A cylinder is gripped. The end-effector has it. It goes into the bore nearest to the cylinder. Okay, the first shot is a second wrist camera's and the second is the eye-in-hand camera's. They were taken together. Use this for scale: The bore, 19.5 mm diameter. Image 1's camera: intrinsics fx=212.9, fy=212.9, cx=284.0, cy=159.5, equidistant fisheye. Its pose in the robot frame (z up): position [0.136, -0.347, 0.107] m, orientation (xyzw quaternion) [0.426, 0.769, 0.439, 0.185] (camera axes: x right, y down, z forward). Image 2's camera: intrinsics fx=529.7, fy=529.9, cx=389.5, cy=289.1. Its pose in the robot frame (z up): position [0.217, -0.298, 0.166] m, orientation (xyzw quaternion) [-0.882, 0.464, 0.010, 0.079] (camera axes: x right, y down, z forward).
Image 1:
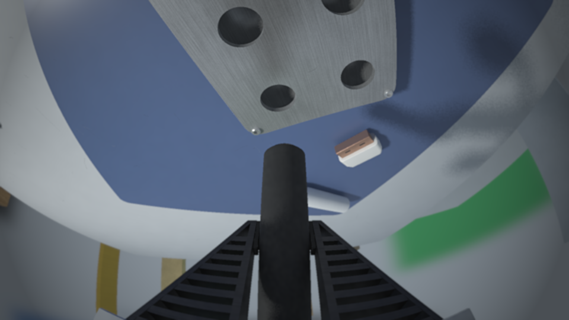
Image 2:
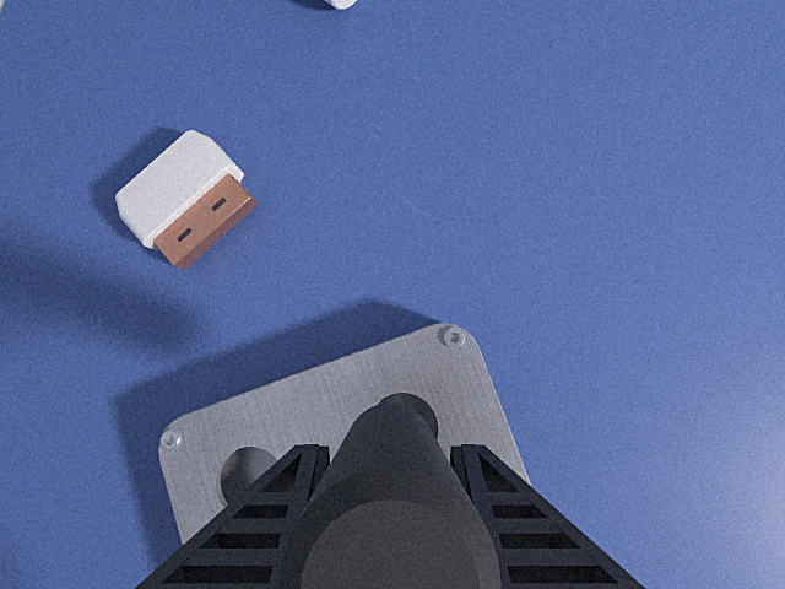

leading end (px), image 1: [284, 152]
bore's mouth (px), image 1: [278, 98]
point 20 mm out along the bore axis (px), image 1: [281, 125]
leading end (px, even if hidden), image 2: [390, 446]
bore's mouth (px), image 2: [402, 429]
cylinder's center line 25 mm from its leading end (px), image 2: [390, 472]
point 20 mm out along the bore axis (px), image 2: [396, 440]
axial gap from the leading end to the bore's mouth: 35.3 mm
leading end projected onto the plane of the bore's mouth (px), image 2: [401, 425]
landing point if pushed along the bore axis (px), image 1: [278, 100]

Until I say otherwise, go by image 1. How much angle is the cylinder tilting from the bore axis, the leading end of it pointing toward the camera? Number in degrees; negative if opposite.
-0.4

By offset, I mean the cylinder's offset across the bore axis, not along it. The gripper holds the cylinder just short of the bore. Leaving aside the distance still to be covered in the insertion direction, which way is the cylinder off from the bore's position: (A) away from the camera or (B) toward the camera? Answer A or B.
A
